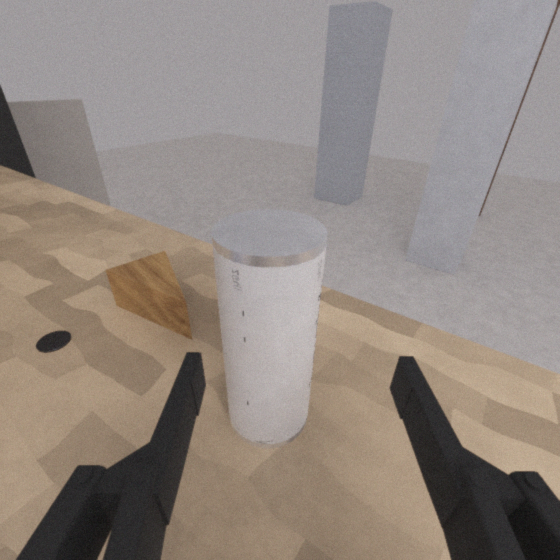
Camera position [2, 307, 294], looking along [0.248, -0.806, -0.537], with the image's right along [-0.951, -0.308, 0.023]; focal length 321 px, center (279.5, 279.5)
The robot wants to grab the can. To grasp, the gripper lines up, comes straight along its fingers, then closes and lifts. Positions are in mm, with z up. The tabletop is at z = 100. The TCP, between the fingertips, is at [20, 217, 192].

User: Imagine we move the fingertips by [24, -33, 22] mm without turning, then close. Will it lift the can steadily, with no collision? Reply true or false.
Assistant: true

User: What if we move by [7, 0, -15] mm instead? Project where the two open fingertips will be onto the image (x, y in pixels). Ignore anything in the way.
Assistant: [192, 389] and [369, 392]

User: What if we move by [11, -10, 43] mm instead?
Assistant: [177, 260] and [387, 264]

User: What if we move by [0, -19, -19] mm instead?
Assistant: [227, 366] and [386, 369]

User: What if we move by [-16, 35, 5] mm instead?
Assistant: [192, 456] and [450, 459]

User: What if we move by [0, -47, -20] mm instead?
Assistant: [249, 332] and [388, 335]

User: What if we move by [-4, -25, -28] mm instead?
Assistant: [241, 373] and [392, 375]

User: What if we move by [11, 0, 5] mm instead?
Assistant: [179, 353] and [370, 356]

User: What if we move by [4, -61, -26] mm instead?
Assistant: [251, 324] and [379, 326]
